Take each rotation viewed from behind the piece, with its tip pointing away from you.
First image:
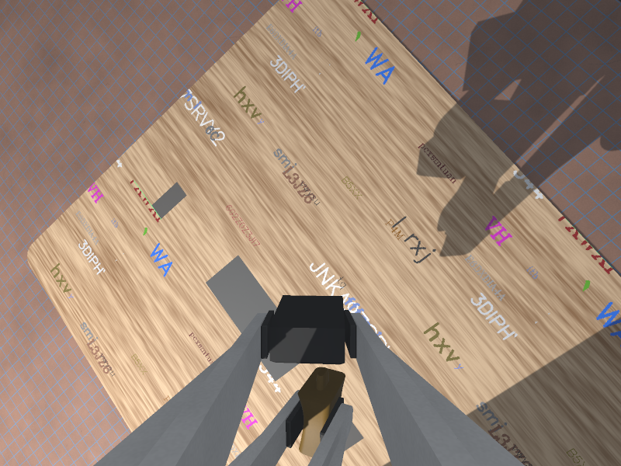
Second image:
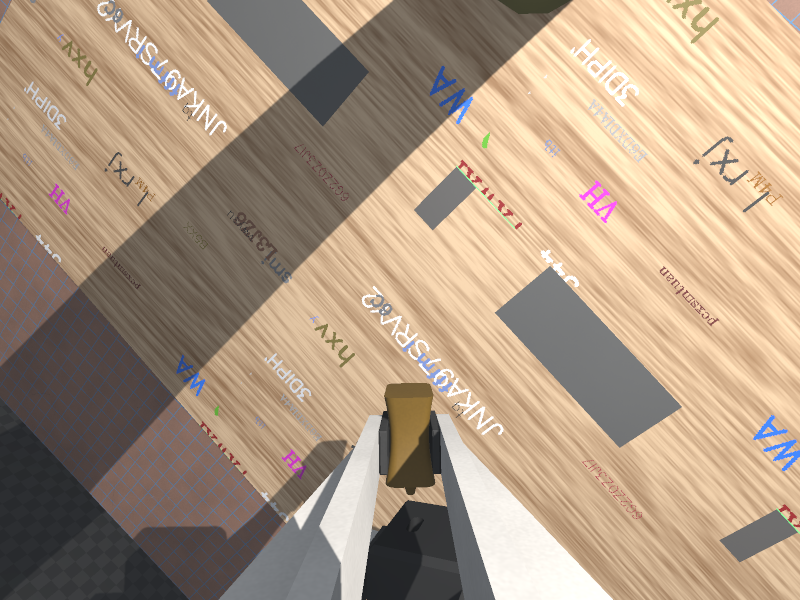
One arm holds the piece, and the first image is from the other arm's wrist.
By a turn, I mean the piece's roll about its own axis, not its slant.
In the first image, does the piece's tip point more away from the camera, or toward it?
toward
